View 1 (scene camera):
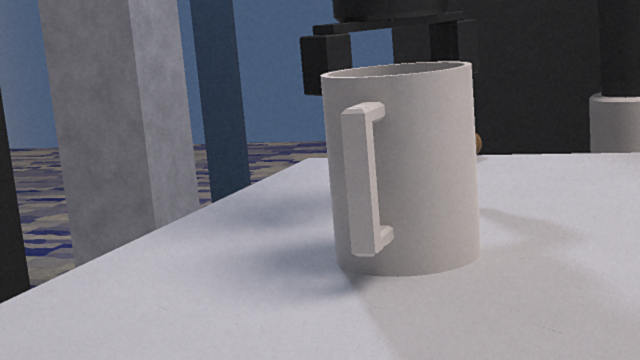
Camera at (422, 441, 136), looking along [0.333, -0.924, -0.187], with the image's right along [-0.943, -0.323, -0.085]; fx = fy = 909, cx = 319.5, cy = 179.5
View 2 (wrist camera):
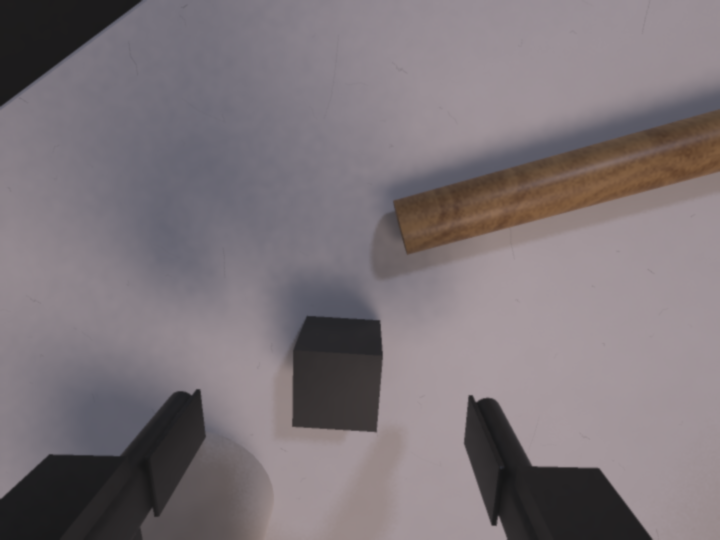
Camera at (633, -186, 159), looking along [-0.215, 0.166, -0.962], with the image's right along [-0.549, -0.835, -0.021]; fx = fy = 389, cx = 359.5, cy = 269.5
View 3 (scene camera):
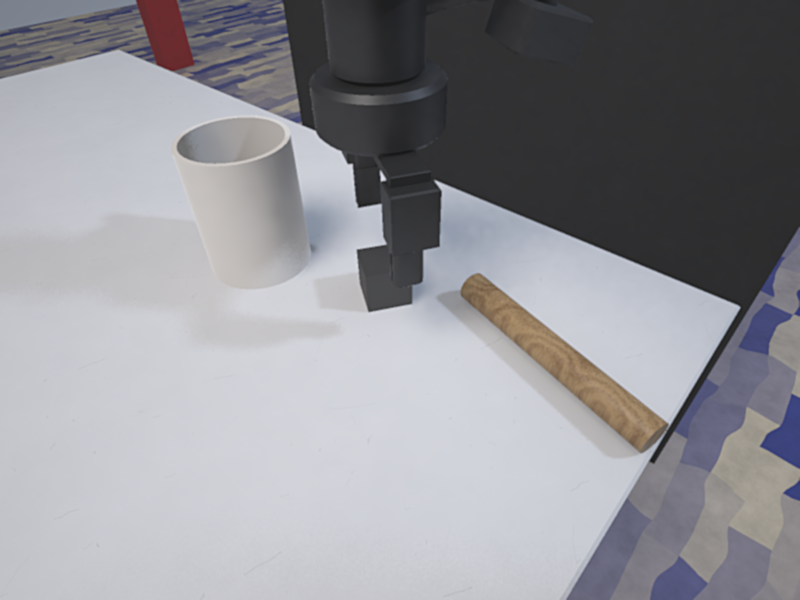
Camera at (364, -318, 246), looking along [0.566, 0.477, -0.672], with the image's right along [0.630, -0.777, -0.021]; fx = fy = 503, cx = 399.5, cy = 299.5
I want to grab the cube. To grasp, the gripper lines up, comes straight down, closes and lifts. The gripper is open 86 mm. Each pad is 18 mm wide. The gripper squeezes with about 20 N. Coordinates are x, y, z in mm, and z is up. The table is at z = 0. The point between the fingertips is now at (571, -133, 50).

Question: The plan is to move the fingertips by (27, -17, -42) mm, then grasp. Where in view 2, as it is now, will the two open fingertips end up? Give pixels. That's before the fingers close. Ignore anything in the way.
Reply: (234, 284) and (444, 287)

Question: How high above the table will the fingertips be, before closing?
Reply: 8 mm

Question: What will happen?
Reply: The fingers miss it, and close on air.
